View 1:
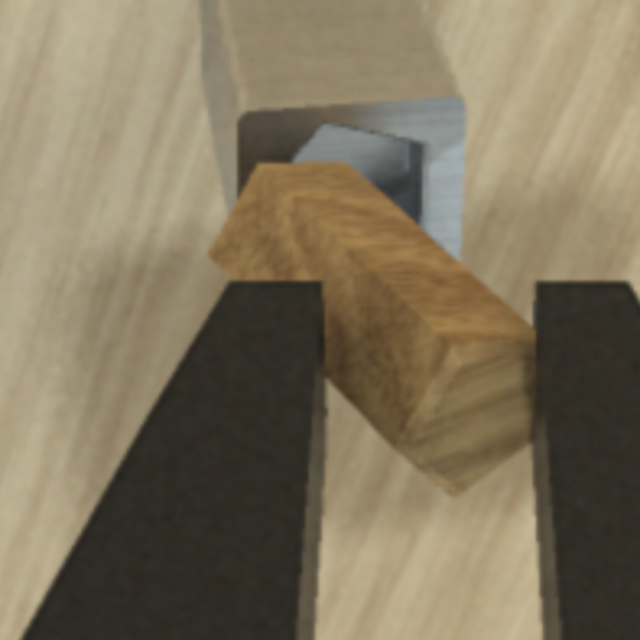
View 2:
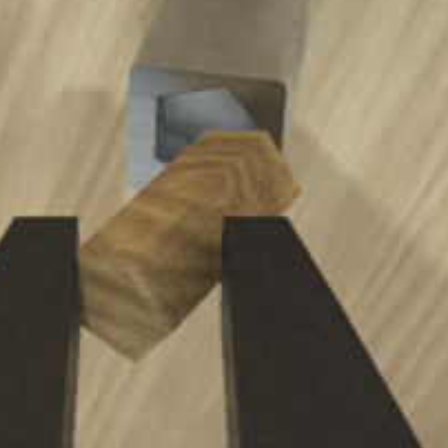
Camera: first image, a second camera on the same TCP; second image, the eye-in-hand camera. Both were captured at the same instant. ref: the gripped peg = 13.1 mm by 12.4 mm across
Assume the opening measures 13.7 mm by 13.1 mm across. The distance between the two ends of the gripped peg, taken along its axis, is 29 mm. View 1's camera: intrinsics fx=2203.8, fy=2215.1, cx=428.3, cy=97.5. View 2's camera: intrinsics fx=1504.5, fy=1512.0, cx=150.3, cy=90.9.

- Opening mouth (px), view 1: (351, 197)
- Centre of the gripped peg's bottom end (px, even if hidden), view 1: (281, 222)
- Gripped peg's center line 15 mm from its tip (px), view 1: (381, 319)
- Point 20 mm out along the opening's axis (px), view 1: (392, 349)
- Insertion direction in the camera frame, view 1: [-0.18, -0.51, 0.84]
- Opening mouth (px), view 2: (204, 137)
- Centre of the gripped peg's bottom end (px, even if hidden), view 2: (251, 170)
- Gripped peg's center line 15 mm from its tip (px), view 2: (183, 239)
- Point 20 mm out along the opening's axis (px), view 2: (175, 240)
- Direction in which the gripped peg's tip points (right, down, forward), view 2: [0.53, -0.45, 0.72]
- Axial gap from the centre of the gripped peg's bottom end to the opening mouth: 4.1 mm
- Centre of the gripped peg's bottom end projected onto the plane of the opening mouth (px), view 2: (255, 150)
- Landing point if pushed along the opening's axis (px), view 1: (275, 193)
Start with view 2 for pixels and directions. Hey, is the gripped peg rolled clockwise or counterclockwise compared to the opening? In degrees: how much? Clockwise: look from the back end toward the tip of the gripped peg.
2° counterclockwise
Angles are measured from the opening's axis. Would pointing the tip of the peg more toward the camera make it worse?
Yes
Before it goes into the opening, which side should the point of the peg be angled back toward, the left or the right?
It should be angled back toward the left.
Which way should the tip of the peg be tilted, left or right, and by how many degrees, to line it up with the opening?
Left, 21 degrees
